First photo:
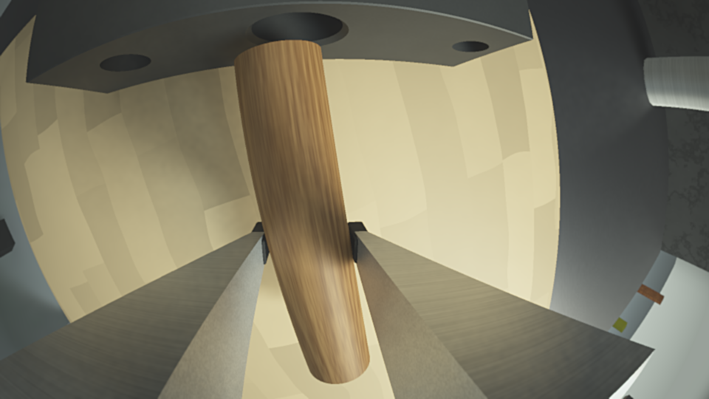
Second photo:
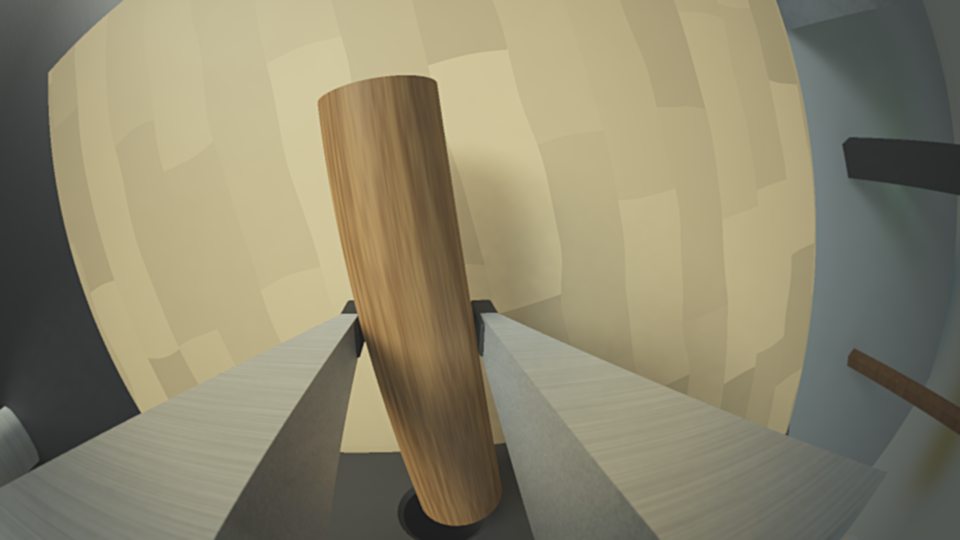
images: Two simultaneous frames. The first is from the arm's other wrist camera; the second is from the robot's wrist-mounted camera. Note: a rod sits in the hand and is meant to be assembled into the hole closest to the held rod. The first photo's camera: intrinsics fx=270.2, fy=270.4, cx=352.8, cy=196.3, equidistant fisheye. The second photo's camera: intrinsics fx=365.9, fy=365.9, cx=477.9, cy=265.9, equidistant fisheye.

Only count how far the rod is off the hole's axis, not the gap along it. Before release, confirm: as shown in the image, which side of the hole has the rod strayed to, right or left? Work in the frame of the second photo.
Right

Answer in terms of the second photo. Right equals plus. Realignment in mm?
-7 mm

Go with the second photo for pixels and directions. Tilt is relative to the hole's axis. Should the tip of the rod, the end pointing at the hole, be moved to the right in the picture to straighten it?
No

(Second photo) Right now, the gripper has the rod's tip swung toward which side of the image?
Right

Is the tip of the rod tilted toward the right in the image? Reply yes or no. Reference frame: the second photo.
yes
